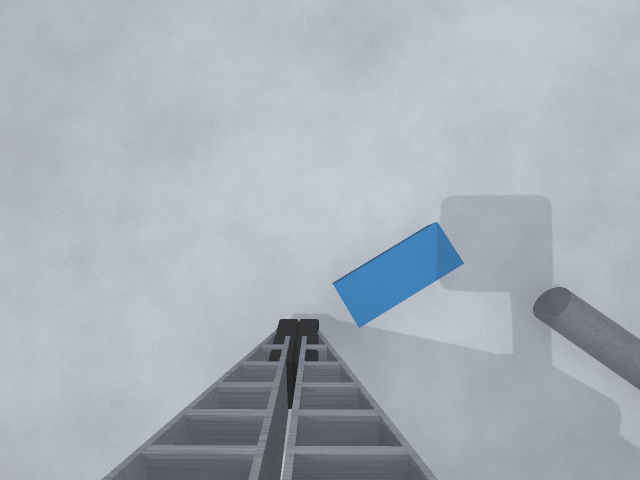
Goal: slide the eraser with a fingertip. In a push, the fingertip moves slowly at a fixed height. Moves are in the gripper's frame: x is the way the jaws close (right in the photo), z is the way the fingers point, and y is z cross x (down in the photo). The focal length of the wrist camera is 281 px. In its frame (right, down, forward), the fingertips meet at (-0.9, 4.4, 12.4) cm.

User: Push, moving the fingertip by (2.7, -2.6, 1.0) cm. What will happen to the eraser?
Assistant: It slides, and turns clockwise by about 20° (seen from above).

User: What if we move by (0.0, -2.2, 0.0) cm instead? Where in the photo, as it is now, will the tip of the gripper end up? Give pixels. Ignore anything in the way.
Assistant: (298, 294)

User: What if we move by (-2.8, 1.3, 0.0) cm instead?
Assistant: (237, 365)
